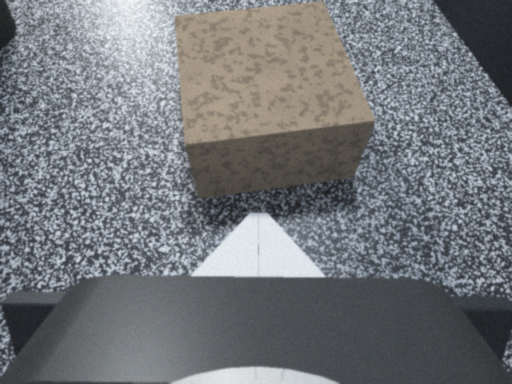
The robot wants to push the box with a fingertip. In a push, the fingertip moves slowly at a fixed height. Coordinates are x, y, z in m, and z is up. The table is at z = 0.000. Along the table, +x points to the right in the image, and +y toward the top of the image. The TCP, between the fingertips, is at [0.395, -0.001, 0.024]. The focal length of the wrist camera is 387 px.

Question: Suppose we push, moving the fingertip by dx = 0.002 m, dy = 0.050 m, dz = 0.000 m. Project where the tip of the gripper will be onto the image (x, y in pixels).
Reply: [263, 134]

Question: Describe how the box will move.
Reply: It slides along with almost no turn.
